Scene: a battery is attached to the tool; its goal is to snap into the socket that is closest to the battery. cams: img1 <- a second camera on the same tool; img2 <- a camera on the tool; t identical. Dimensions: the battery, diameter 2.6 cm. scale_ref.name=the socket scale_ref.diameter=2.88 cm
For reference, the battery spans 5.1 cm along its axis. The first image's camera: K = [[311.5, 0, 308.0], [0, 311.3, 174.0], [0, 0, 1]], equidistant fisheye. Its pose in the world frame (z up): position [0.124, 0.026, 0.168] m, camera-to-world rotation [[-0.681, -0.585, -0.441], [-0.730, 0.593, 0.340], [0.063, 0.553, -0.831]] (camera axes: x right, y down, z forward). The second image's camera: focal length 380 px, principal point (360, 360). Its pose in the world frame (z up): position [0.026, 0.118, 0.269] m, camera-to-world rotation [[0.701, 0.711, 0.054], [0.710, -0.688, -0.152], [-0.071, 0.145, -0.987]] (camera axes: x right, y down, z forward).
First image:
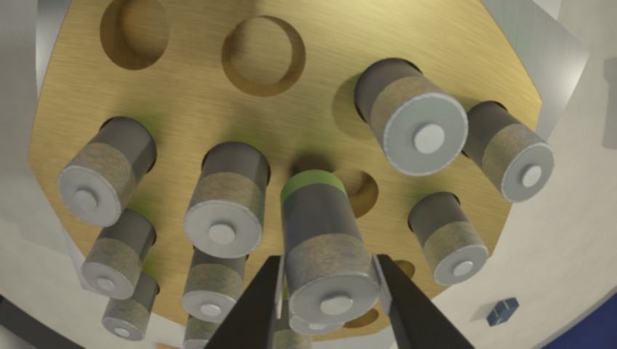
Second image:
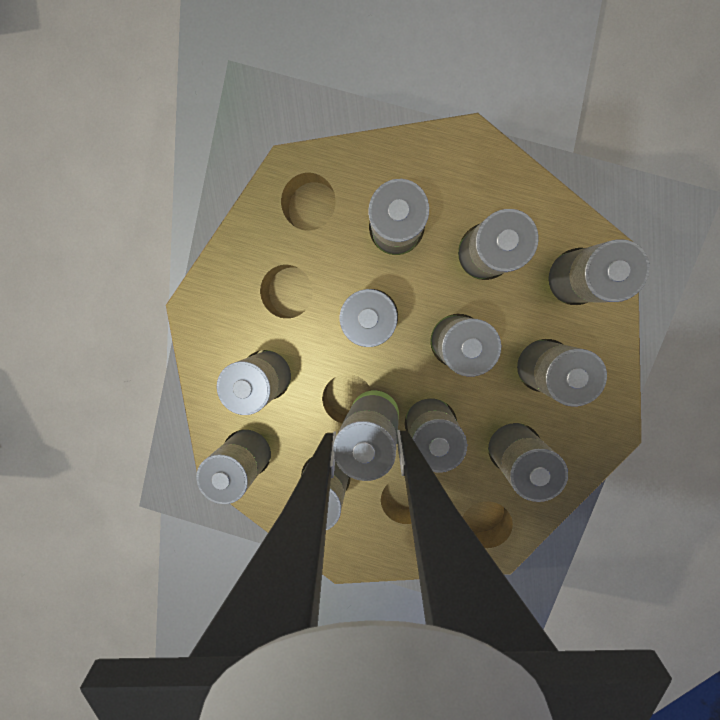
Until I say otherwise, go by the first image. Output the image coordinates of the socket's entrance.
(346, 196)

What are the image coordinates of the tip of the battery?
(312, 197)

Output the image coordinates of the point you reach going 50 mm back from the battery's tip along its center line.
(335, 302)

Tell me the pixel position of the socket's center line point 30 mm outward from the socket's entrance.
(359, 247)

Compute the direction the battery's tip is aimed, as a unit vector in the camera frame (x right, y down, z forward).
[-0.12, -0.53, 0.84]

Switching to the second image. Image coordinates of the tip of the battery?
(374, 413)

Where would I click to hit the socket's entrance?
(347, 399)

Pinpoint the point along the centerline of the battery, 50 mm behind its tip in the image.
(364, 452)

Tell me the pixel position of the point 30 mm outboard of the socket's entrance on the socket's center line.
(341, 414)

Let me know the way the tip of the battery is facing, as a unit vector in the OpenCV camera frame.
[0.13, -0.17, 0.98]

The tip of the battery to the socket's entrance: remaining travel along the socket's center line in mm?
7 mm

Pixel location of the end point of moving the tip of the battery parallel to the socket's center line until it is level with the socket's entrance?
(375, 409)

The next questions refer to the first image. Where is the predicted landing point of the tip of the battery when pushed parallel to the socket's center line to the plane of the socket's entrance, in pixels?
(311, 186)

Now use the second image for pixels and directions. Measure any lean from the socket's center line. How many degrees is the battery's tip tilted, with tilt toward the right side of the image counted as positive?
2.7°

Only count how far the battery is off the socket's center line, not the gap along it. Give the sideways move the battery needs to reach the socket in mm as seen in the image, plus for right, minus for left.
-16 mm

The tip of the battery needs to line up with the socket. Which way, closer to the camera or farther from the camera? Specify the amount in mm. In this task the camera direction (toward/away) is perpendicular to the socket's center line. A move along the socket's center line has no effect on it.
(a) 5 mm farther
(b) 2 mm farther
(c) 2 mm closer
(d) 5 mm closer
c

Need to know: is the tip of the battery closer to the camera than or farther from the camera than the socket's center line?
farther

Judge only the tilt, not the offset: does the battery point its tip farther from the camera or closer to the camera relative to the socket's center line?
closer

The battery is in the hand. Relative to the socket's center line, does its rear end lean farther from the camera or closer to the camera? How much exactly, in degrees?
farther, 2.5°
